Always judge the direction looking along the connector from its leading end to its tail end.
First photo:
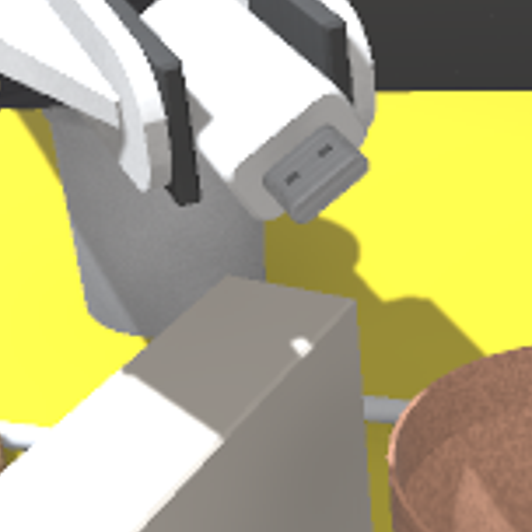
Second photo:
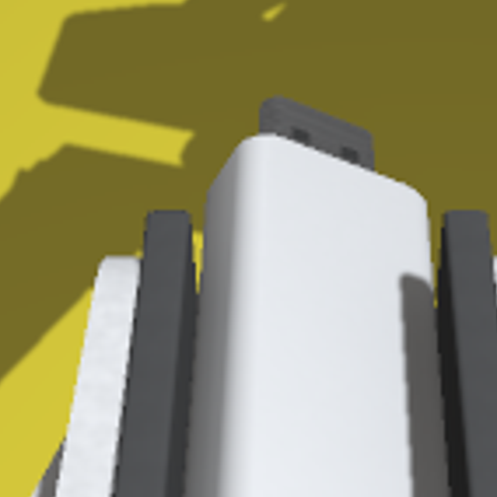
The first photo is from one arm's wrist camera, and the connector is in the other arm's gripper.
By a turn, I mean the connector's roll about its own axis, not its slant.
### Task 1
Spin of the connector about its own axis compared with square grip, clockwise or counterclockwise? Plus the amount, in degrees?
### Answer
counterclockwise, 28 deg
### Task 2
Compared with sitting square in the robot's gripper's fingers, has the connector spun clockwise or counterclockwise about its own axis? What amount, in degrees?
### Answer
counterclockwise, 28 deg
